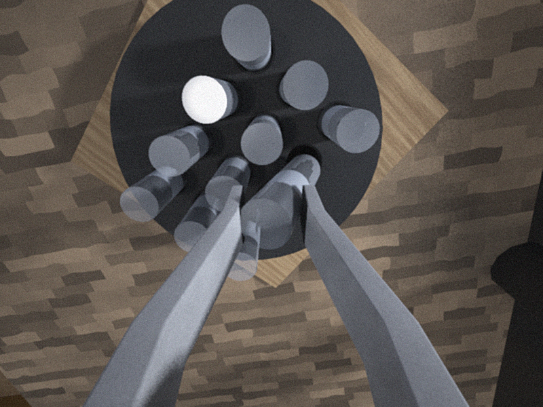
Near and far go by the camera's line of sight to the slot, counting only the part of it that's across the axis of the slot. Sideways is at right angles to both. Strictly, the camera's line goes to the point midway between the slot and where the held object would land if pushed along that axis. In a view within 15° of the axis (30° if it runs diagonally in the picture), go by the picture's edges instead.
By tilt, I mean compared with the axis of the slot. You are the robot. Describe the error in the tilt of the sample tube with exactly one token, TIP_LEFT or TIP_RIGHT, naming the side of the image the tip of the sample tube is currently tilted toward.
TIP_RIGHT

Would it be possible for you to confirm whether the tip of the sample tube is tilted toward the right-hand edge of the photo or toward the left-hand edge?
It is tilted toward the right-hand edge.

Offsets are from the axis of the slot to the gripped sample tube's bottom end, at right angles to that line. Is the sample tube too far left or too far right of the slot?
left

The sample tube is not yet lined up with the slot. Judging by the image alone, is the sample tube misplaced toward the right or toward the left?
Toward the left

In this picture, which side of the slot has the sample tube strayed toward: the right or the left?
It has strayed toward the left.

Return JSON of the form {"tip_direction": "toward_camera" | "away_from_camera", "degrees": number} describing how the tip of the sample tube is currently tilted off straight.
{"tip_direction": "away_from_camera", "degrees": 8}

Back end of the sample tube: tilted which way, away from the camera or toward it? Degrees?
Toward the camera, 8°

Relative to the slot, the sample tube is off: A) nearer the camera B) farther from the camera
B
